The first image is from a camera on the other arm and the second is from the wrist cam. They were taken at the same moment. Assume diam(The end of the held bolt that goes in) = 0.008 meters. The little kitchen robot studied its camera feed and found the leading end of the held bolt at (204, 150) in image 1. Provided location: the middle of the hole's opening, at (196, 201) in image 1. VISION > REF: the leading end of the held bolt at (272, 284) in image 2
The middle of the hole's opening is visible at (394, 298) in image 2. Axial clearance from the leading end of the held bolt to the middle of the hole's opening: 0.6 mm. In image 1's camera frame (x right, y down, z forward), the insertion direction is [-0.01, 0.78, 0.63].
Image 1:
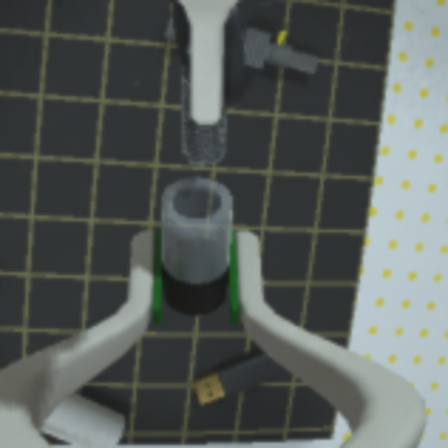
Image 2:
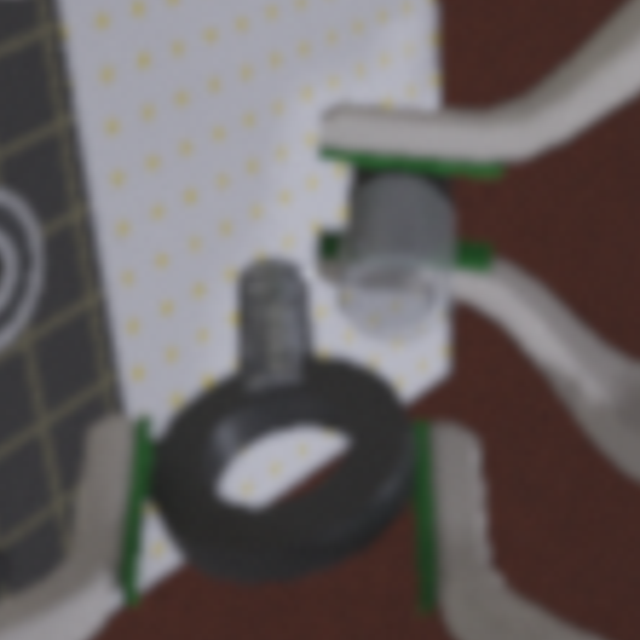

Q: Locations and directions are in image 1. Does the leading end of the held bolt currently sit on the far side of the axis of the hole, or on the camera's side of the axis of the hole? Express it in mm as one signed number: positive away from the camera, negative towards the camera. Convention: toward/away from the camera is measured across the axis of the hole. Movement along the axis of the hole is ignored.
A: 12.8

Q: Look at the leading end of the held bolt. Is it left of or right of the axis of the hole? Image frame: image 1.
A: Right

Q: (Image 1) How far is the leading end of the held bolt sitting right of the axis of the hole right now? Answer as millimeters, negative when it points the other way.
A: 1.1

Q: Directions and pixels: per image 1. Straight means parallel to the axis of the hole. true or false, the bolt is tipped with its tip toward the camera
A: false

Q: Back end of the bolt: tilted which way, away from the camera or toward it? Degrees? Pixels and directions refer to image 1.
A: Toward the camera, 7.2°
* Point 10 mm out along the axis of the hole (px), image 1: (197, 156)
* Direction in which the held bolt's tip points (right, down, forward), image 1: [0.00, 0.70, 0.72]
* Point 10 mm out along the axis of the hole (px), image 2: (390, 360)
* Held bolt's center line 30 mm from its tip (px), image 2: (283, 488)
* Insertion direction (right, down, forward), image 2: [0.10, -0.56, 0.82]
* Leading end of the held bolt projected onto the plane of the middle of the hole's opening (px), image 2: (273, 280)
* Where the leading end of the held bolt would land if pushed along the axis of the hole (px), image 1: (204, 152)
